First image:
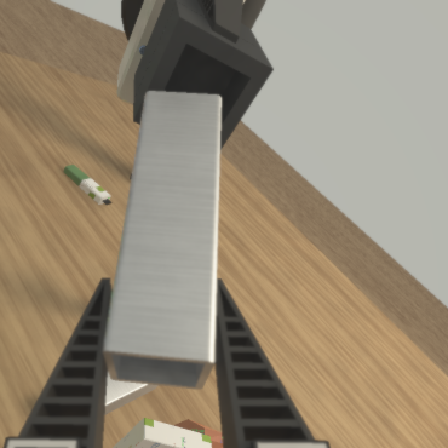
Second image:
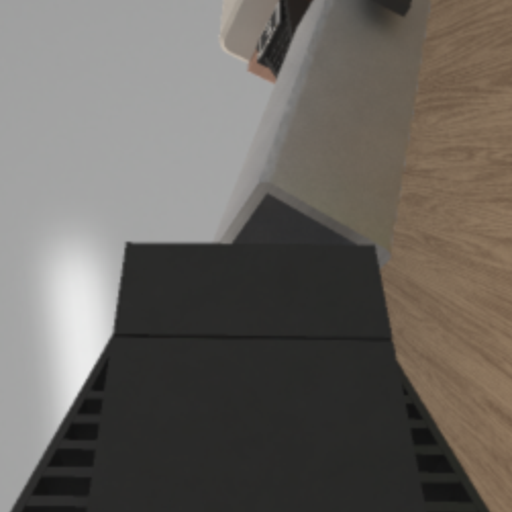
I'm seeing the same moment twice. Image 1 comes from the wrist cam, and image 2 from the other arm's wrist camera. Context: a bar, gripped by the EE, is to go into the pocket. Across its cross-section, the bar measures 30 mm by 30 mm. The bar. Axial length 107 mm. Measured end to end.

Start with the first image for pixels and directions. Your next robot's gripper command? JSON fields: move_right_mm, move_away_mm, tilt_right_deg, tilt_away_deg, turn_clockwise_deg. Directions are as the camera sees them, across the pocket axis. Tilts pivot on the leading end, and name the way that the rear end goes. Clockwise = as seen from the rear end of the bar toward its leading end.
{"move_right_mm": 10.1, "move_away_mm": -3.8, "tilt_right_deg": 10, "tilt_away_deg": -11, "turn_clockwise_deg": 25}
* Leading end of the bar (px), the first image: [180, 125]
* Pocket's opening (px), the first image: [200, 96]
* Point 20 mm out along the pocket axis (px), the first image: [205, 118]
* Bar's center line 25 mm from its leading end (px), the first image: [176, 168]
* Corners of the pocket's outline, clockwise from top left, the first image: [186, 43], [251, 77], [211, 141], [152, 114]
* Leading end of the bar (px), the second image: [291, 262]
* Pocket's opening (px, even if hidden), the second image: [245, 325]
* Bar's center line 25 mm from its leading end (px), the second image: [312, 187]
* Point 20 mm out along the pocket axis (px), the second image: [244, 256]
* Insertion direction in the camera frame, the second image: [-0.02, 0.79, -0.61]
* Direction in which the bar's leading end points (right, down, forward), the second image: [-0.26, 0.77, -0.58]
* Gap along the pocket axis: 12.6 mm
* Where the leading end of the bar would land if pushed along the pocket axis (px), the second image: [294, 308]
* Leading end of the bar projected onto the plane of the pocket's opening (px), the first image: [178, 111]
